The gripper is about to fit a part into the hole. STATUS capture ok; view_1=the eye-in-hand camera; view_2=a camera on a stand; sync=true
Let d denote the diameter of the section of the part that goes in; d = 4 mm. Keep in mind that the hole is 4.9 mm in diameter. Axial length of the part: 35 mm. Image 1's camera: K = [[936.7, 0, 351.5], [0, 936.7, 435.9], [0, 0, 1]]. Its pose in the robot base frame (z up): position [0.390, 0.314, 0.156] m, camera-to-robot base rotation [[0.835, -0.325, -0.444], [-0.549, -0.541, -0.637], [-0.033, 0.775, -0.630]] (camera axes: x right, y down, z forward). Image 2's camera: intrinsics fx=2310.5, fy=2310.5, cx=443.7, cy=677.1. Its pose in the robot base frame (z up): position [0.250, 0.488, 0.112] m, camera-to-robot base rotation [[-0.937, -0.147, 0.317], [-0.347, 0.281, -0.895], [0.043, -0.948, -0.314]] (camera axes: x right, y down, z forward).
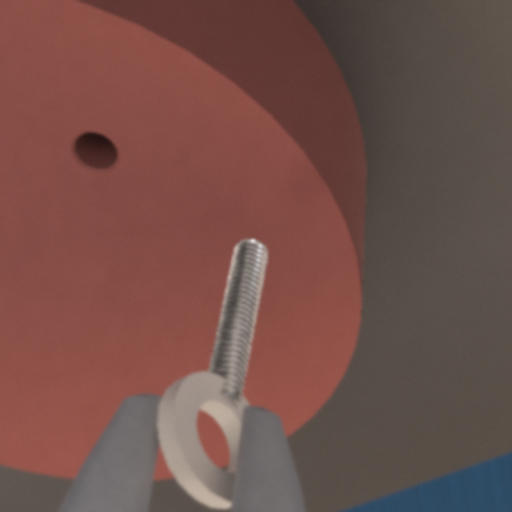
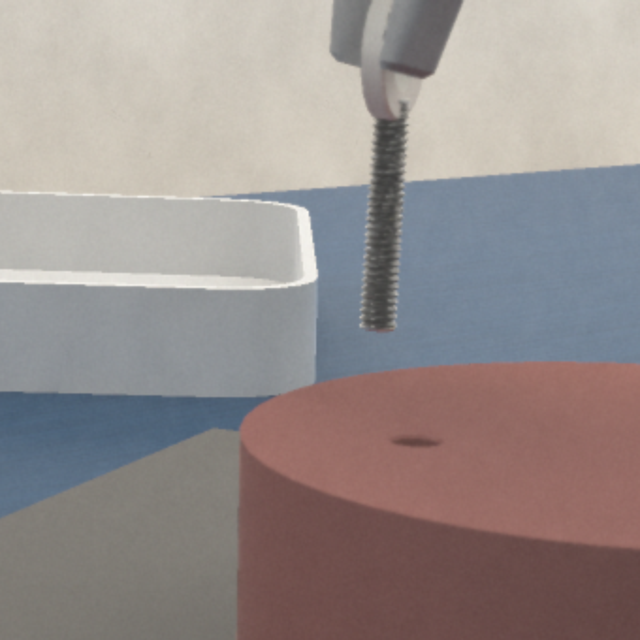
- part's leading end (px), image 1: [251, 250]
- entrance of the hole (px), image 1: [95, 152]
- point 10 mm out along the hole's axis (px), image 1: [76, 205]
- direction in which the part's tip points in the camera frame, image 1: [0.07, -0.78, 0.62]
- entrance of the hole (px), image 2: [416, 440]
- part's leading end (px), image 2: [377, 328]
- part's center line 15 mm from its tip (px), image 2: [386, 184]
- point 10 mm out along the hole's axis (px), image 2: [420, 339]
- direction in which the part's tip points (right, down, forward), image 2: [-0.07, 0.94, 0.33]
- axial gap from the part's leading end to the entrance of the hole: 7.6 mm
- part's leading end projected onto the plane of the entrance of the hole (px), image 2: [375, 399]
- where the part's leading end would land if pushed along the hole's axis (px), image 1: [257, 210]
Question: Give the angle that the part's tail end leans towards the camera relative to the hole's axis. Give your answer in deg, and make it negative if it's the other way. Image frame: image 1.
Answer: -1
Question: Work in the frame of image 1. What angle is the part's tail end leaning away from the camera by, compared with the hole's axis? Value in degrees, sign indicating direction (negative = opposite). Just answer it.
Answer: 1
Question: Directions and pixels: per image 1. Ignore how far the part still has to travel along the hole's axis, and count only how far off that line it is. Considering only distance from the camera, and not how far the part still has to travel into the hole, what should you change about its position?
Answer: Move it closer to the camera
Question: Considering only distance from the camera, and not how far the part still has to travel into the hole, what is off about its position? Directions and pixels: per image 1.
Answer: It is too far from the camera
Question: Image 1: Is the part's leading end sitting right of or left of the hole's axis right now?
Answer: right
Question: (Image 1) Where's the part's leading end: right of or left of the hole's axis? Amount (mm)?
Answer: 19.8 mm right
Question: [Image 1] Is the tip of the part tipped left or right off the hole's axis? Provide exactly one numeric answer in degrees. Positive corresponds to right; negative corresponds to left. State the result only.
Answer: 1
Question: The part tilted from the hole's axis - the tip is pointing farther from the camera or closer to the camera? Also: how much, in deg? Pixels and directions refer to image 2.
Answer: 1 degree farther
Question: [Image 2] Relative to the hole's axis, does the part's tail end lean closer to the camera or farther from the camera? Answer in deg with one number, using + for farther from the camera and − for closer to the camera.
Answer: -1
